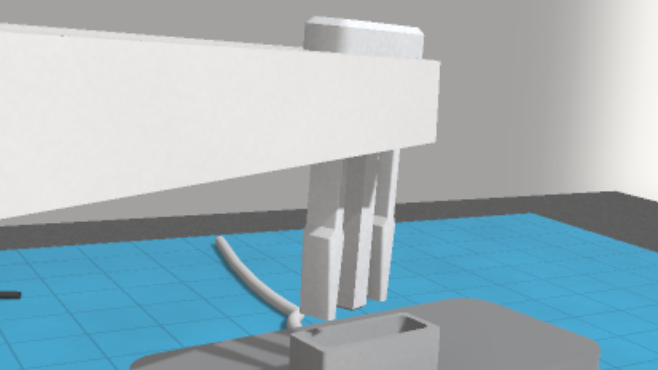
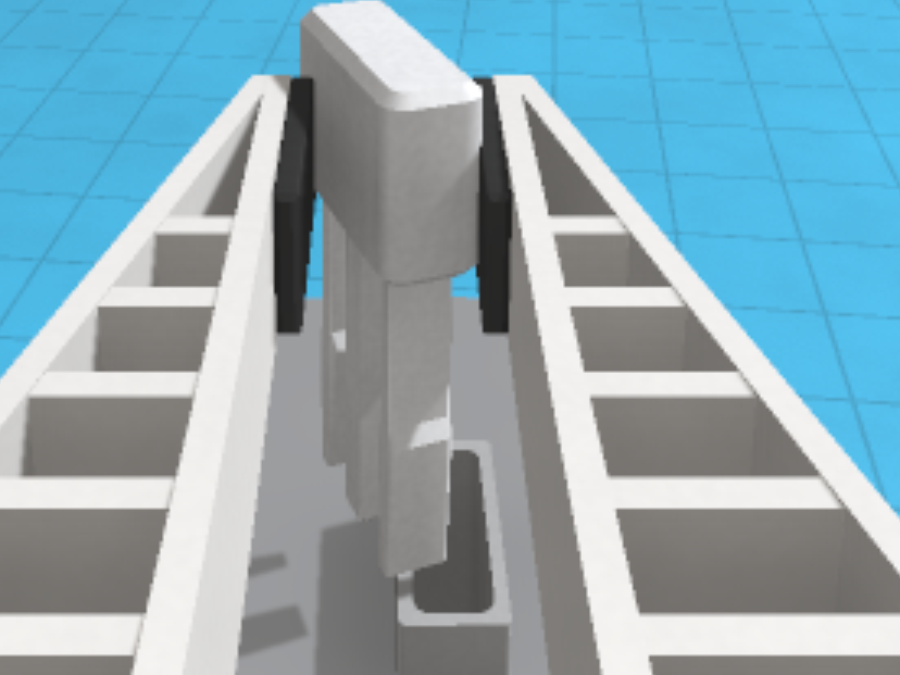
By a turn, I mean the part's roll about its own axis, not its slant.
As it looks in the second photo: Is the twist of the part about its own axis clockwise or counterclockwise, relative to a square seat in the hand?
counterclockwise
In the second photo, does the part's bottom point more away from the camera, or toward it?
away
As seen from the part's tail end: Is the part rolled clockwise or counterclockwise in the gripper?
counterclockwise
